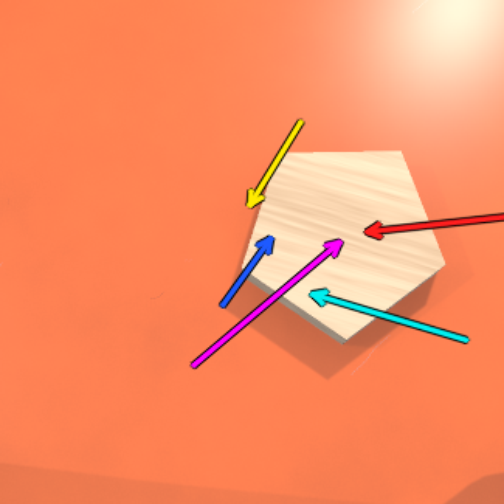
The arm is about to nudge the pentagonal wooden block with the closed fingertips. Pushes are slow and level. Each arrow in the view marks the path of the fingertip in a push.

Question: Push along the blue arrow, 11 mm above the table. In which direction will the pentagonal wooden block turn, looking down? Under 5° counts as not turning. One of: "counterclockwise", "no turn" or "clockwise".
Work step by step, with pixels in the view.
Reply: The push goes from (222, 305) to (270, 238).
In the view, it goes mostly up.
The center of mass is at (340, 239).
The push's line passes left of the center of mass.
Pushing up, left of the center of mass, turns it clockwise.
Answer: clockwise
